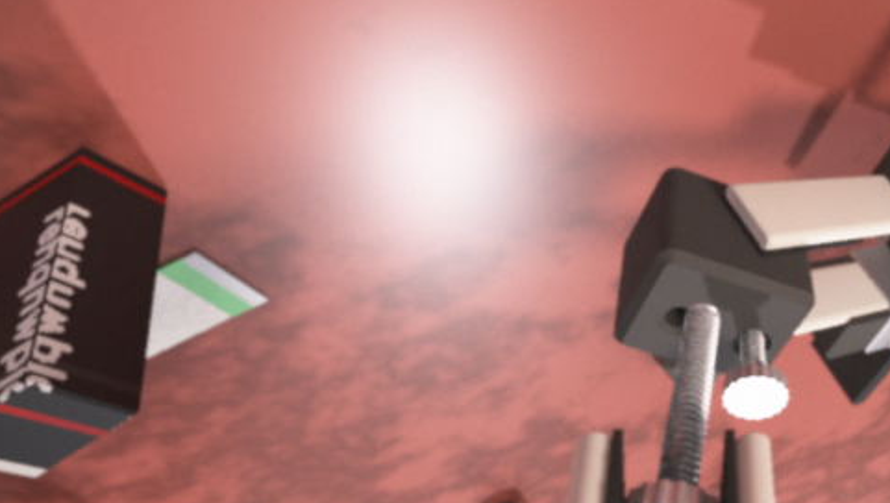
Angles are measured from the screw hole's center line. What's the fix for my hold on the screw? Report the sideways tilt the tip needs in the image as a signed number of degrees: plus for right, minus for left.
-6°
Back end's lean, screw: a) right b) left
b
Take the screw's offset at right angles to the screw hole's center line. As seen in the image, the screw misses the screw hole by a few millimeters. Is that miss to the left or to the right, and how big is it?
To the right, 4 mm
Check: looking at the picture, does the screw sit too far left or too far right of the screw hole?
Too far right
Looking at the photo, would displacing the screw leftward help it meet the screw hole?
Yes
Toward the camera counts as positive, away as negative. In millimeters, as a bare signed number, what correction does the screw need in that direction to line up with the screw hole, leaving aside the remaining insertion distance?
-30
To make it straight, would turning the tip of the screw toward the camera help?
Yes
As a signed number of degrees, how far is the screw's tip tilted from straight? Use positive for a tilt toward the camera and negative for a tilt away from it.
-5°
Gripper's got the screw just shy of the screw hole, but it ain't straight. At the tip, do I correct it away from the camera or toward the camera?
Toward
